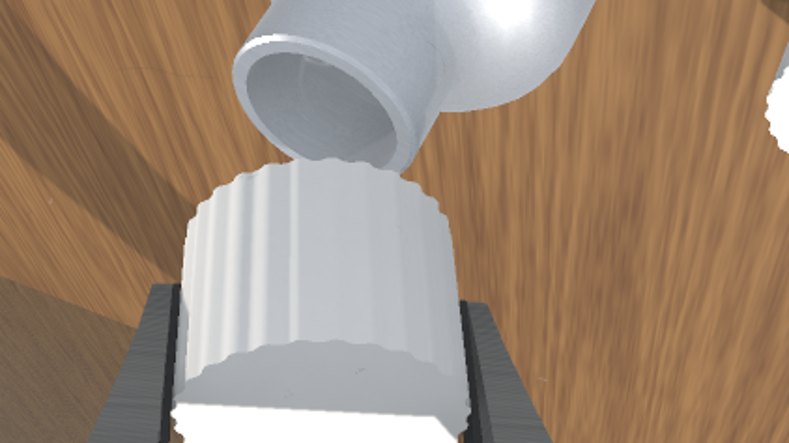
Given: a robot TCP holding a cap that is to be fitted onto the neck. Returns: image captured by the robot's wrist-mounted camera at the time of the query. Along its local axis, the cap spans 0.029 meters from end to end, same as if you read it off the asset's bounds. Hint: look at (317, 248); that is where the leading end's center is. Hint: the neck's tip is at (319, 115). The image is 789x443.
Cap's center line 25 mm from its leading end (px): (319, 392)
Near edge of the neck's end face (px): (348, 63)
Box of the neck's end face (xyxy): [234, 41, 410, 182]
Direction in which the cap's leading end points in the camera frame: [0.02, -0.81, 0.59]
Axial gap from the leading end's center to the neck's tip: 0.0217 m
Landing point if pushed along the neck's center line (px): (378, 143)
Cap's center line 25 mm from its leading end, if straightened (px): (237, 384)
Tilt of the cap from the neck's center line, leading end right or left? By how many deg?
Left, 24°
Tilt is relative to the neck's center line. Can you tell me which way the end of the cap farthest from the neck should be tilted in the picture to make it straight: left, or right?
Left
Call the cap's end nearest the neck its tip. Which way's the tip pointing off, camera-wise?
Away from the camera.
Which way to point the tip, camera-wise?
Toward the camera.
